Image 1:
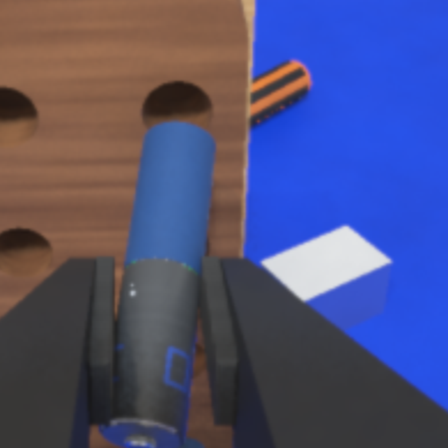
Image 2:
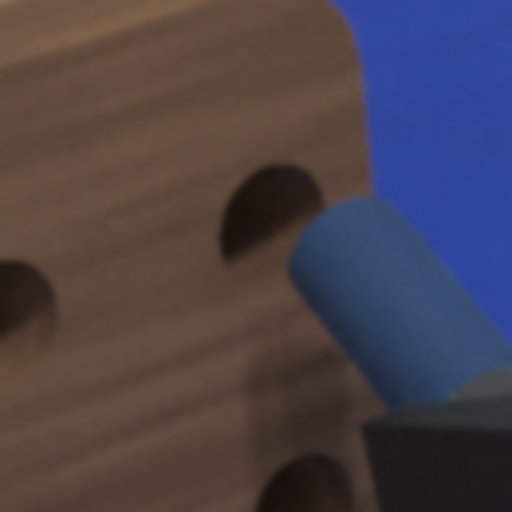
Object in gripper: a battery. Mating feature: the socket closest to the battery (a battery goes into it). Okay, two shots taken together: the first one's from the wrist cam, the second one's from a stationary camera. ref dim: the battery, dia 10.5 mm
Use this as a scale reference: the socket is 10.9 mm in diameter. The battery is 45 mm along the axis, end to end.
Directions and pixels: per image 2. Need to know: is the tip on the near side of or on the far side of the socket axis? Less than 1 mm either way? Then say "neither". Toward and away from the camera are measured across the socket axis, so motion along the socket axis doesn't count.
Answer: neither
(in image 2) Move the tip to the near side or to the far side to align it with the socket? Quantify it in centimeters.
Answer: Far side, 0.1 cm
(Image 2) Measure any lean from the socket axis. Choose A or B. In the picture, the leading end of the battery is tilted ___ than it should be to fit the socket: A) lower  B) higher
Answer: B
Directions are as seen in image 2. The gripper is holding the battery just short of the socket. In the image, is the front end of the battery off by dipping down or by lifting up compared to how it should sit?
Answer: up
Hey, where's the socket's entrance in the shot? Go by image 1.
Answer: (177, 112)
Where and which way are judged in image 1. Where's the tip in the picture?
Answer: (179, 142)
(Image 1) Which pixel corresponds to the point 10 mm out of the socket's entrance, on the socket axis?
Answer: (179, 148)
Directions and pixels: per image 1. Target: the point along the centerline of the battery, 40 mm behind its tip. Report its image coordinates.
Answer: (145, 406)
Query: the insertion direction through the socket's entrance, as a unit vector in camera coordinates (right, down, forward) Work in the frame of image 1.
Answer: [0.00, -0.60, 0.80]
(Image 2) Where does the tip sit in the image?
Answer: (343, 246)
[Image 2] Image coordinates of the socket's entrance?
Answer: (272, 226)
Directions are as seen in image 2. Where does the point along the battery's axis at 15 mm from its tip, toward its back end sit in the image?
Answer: (436, 361)
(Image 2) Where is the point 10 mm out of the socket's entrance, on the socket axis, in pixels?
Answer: (345, 256)
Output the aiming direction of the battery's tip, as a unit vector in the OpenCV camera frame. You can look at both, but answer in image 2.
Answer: [-0.47, -0.60, 0.65]
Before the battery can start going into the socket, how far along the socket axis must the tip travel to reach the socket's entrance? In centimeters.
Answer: 1.0 cm
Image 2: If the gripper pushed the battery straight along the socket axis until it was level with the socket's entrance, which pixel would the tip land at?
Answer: (271, 216)
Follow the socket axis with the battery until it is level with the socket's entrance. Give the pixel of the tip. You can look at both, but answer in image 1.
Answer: (177, 107)
